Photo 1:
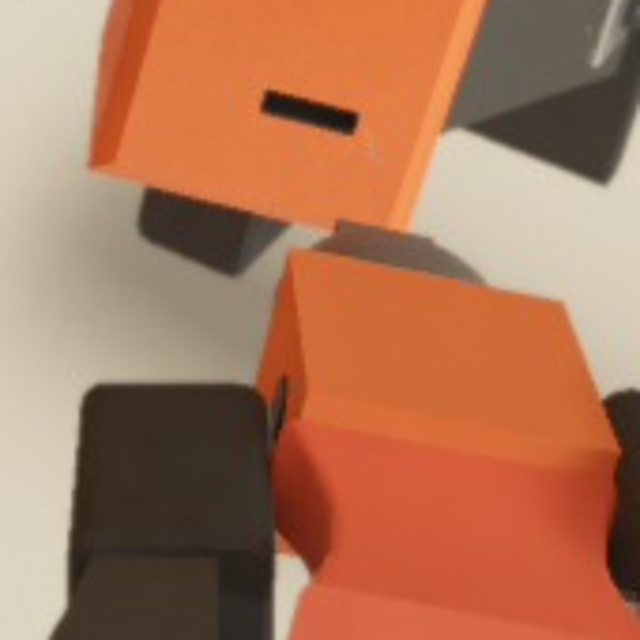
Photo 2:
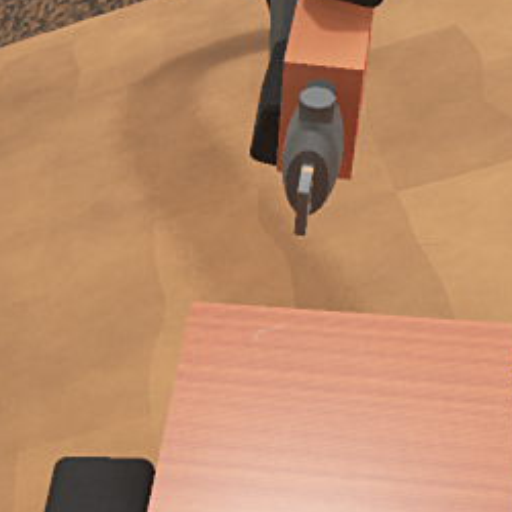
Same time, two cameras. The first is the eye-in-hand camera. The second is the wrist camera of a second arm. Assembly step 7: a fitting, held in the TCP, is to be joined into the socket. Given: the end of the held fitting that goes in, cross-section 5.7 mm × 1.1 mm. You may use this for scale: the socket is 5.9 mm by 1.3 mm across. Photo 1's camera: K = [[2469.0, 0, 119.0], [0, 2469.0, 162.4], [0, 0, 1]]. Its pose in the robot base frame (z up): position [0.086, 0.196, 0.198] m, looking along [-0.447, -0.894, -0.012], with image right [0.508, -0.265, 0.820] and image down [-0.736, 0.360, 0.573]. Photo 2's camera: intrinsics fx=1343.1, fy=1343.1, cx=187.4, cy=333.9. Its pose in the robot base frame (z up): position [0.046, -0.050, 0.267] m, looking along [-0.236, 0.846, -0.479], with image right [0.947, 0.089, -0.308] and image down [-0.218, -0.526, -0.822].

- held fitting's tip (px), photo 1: (382, 235)
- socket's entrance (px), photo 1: (309, 112)
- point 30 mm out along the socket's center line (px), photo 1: (335, 317)
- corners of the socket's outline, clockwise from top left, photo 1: (267, 91), (357, 114), (351, 133), (261, 110)
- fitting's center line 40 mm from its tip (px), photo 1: (462, 593)
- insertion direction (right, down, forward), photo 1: [0.03, -0.37, 0.93]
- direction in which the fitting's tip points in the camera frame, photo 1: [0.02, -0.34, 0.94]
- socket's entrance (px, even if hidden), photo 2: (286, 364)
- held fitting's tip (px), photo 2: (301, 214)
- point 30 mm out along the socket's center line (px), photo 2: (312, 161)
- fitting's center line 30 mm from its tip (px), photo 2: (332, 43)
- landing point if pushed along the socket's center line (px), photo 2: (284, 337)
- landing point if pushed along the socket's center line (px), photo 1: (363, 128)
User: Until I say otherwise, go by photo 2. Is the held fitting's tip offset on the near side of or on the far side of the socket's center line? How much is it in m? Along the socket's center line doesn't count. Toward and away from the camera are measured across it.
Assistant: near side, 0.004 m
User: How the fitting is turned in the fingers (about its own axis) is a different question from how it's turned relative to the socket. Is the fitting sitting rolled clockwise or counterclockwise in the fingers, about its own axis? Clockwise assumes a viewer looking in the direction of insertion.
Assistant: clockwise
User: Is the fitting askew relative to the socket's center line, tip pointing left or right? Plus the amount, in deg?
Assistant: left, 2°
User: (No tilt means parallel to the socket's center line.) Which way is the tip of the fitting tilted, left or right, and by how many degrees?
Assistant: Left, 2 degrees
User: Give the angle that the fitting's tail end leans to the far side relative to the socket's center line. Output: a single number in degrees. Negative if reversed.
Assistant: 0
